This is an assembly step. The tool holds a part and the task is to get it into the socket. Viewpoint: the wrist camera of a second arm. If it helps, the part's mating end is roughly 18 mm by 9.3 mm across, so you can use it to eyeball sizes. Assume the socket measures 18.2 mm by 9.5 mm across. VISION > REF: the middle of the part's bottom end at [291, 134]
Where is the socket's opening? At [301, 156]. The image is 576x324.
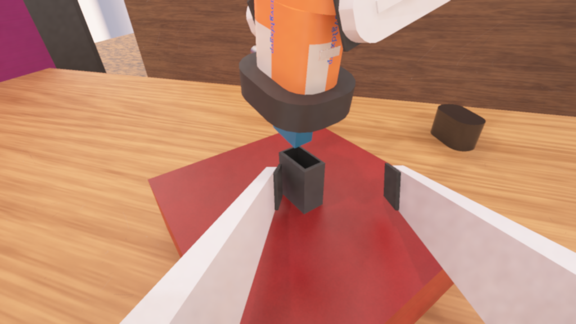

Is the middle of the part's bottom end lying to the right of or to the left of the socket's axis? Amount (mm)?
4.4 mm left

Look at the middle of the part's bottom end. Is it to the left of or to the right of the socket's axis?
Left

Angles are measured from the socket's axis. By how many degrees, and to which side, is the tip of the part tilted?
4° to the left

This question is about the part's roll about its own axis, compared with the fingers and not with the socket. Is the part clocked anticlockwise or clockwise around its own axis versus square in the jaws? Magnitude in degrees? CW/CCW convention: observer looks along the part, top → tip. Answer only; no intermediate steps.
1 degree clockwise

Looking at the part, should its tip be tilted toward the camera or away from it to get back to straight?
toward

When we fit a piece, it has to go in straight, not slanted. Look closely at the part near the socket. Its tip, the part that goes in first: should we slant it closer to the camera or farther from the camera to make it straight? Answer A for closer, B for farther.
A

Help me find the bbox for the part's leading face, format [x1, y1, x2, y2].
[273, 122, 310, 148]

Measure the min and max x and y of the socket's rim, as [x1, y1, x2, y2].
[282, 145, 321, 169]

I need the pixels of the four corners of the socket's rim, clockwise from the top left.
[282, 151], [297, 145], [321, 161], [305, 169]

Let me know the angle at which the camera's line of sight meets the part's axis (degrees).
51

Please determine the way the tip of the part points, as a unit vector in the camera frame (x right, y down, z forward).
[-0.04, 0.71, 0.70]

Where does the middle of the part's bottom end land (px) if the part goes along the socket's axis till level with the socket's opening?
[292, 156]
